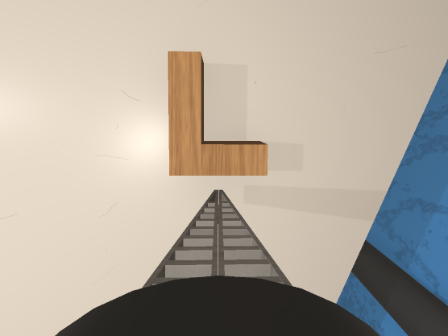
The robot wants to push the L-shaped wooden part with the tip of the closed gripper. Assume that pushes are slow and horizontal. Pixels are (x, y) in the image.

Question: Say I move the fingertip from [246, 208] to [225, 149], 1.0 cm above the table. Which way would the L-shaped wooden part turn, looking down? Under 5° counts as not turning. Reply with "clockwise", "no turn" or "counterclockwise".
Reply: counterclockwise
